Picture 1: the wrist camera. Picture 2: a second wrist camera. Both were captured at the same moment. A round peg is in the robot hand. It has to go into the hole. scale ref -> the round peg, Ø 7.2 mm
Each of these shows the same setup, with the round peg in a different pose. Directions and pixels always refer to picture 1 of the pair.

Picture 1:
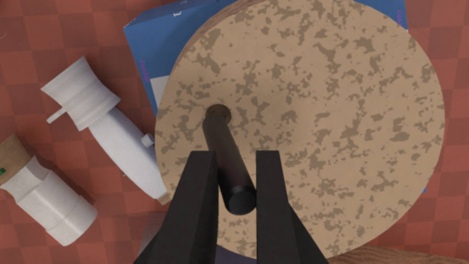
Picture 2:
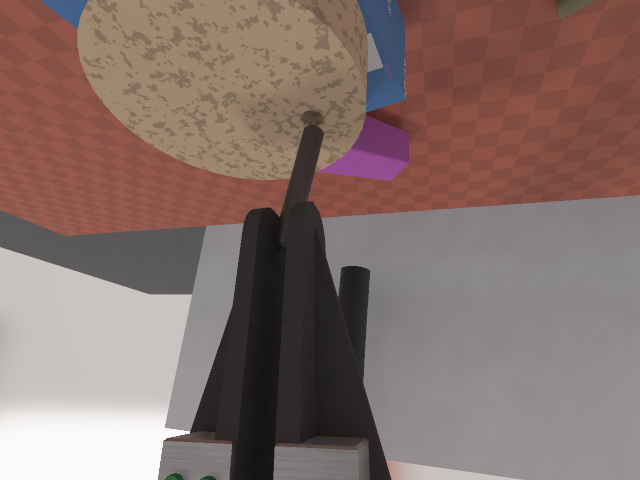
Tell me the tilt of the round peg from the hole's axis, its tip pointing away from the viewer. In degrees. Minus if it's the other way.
0
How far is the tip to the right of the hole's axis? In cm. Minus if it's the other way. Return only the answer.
-0.13
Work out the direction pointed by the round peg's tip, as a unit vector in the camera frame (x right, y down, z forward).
[-0.18, -0.38, 0.91]

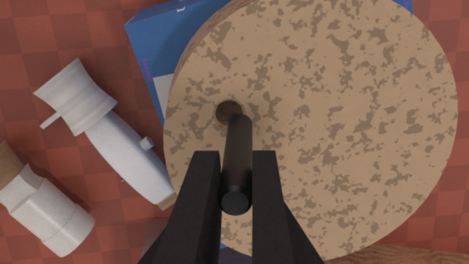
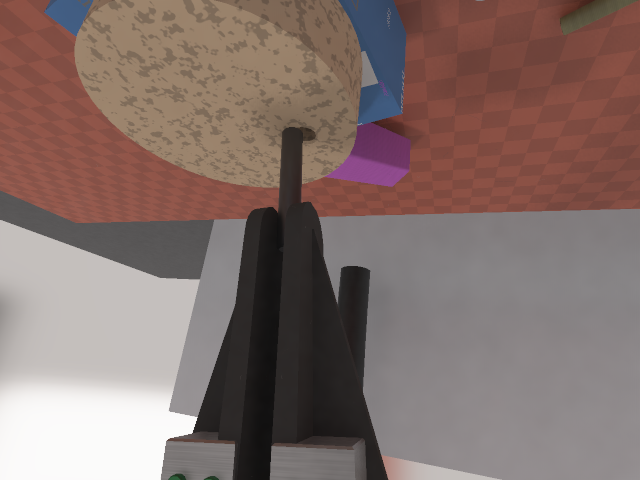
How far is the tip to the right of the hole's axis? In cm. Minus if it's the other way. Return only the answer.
+0.24
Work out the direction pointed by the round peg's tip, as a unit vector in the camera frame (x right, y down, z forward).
[0.04, -0.38, 0.92]

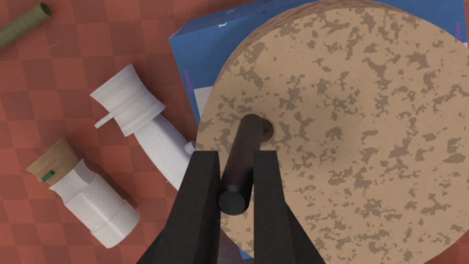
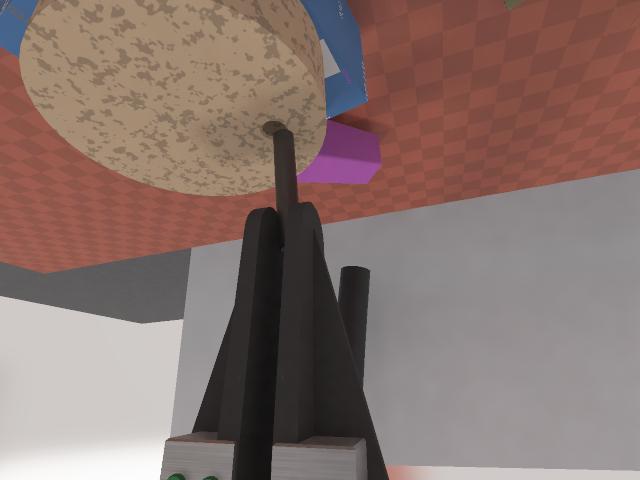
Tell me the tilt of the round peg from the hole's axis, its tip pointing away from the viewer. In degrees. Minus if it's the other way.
0
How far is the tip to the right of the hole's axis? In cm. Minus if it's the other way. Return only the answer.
-0.25
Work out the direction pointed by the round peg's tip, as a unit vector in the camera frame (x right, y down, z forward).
[0.13, -0.38, 0.92]
